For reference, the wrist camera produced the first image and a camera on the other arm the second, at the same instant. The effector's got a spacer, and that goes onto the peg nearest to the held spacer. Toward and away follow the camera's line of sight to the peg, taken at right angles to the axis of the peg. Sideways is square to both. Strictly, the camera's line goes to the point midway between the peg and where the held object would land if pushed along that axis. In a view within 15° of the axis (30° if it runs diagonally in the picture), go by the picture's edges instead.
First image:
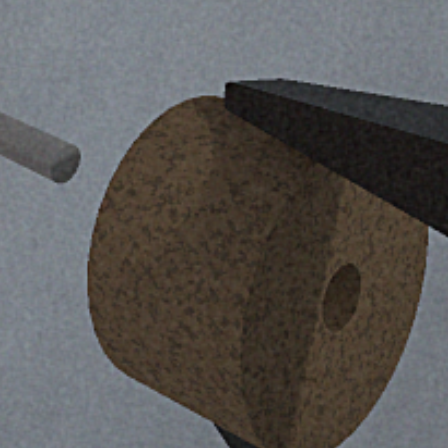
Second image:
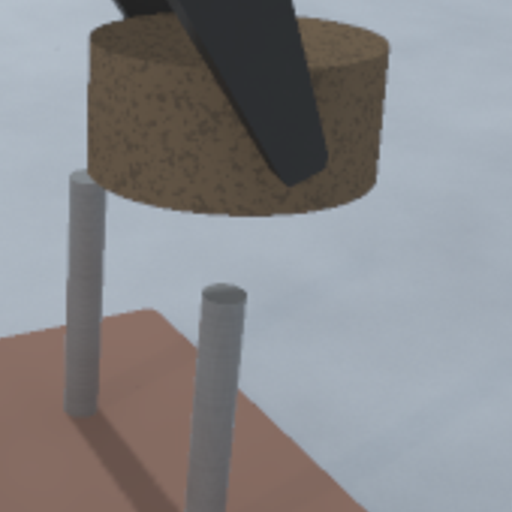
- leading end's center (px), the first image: [184, 238]
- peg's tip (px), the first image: [65, 164]
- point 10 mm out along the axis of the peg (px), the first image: [125, 192]
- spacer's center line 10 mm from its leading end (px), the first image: [264, 268]
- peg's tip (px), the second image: [224, 293]
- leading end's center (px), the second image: [229, 172]
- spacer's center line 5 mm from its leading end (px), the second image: [231, 136]
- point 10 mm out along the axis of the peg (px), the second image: [230, 231]
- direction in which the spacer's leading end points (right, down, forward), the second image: [0.00, 0.93, 0.37]
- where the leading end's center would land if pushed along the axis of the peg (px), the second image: [218, 300]
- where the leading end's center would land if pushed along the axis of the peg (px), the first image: [57, 176]
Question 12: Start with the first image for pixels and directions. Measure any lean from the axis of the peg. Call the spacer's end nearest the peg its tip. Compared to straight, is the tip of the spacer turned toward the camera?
No
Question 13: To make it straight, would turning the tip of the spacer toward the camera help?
Yes
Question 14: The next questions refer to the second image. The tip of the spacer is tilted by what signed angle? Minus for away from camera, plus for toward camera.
+6°
